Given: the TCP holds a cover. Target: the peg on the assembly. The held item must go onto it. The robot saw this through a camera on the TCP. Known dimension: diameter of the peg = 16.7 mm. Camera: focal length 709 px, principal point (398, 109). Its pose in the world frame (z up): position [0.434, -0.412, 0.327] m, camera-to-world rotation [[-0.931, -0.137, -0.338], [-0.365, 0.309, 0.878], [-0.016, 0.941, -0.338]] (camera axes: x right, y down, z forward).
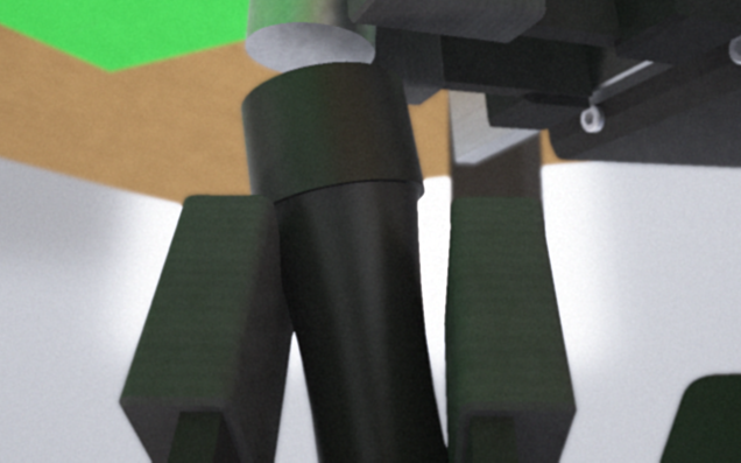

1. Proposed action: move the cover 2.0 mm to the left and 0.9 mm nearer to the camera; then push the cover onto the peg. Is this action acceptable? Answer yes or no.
No. Tilt the cover's rear end 11 degrees to the left and 3 degrees further from the camera, pivoting on its leading end. Then make that move, and guide it straight on.
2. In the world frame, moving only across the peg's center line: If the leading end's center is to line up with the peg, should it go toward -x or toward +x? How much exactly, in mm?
2.1 mm +x
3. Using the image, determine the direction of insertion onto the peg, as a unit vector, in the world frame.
[0.00, 0.01, -1.00]
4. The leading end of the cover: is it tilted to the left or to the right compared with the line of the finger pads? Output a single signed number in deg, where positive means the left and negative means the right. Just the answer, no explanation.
+12
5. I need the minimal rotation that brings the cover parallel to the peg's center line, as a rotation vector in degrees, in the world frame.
[-6, 10, 0]
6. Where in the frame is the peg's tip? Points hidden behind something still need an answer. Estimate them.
(310, 52)
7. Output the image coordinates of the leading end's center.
(323, 98)
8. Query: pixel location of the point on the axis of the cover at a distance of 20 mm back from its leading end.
(348, 252)
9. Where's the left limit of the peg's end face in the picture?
(245, 47)
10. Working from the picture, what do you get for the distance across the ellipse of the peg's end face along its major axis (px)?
130
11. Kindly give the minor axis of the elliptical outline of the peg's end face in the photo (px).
54
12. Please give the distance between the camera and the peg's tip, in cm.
9.3 cm
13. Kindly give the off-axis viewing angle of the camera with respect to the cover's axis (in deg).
67
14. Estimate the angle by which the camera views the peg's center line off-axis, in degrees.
65
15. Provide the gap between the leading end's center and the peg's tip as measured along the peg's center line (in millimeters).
6.0
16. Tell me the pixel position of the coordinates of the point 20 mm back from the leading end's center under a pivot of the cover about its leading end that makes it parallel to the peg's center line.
(315, 256)
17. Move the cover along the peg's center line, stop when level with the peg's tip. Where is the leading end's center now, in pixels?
(325, 55)
